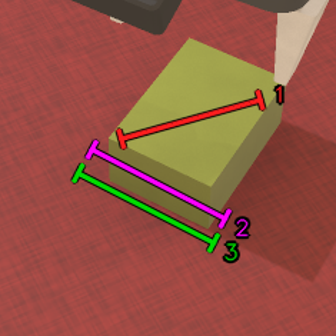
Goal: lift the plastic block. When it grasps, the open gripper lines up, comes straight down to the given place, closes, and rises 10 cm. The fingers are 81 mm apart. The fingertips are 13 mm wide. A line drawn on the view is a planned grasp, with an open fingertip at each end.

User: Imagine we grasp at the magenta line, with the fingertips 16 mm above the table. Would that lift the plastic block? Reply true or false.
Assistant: true
